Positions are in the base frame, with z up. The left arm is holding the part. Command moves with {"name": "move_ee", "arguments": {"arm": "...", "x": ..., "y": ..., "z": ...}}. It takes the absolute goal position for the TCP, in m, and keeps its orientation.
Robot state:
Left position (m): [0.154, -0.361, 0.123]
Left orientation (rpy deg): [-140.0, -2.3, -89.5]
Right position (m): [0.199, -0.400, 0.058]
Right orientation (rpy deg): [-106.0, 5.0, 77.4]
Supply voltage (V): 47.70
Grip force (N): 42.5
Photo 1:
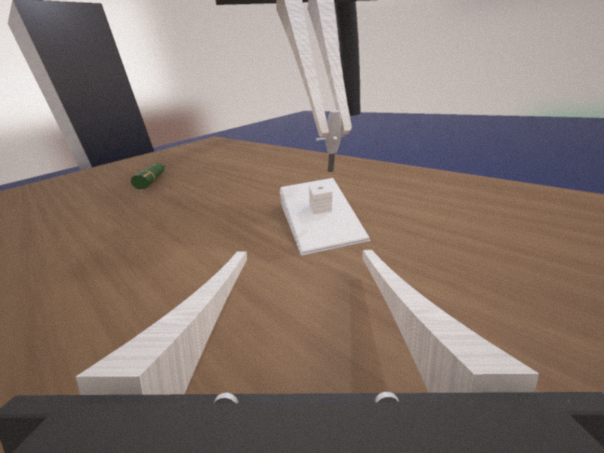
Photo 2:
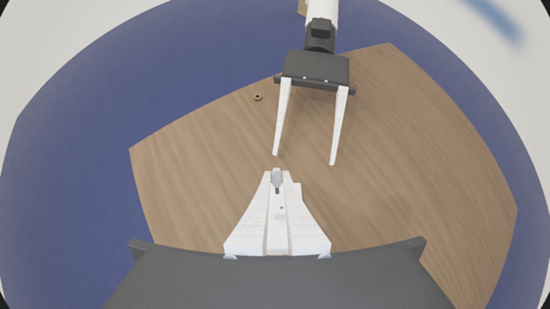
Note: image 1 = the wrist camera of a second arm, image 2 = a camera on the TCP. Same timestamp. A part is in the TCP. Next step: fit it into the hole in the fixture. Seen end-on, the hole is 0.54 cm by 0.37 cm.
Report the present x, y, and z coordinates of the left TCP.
[0.154, -0.361, 0.123]

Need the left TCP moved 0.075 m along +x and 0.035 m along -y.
{"name": "move_ee", "arguments": {"arm": "left", "x": 0.229, "y": -0.396, "z": 0.123}}

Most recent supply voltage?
47.70 V
